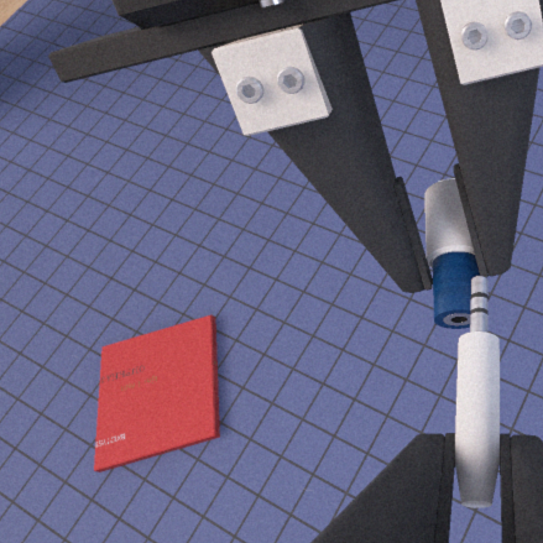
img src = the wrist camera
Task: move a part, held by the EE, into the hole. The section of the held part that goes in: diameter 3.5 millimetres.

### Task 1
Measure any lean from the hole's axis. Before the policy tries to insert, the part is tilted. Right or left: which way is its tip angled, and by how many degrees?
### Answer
Right, 4 degrees
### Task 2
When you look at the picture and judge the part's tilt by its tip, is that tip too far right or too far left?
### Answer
The tip is too far right.
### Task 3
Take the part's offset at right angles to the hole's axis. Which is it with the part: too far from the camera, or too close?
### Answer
Too close to the camera, 22.3 mm.
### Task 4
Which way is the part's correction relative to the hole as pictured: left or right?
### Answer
Left
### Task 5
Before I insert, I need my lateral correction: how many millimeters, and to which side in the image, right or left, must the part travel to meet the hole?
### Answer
5.1 mm, left
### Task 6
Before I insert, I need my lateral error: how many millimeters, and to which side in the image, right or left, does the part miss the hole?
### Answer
5.1 mm, right
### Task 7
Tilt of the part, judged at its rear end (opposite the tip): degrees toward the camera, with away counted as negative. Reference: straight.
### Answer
5°
